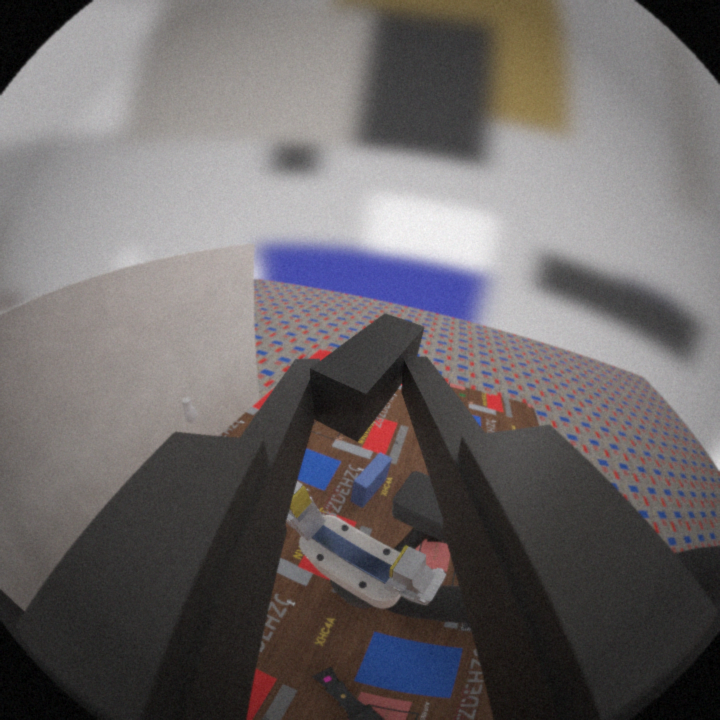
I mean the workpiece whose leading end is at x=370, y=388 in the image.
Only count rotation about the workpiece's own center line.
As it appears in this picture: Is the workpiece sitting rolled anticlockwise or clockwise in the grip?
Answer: clockwise
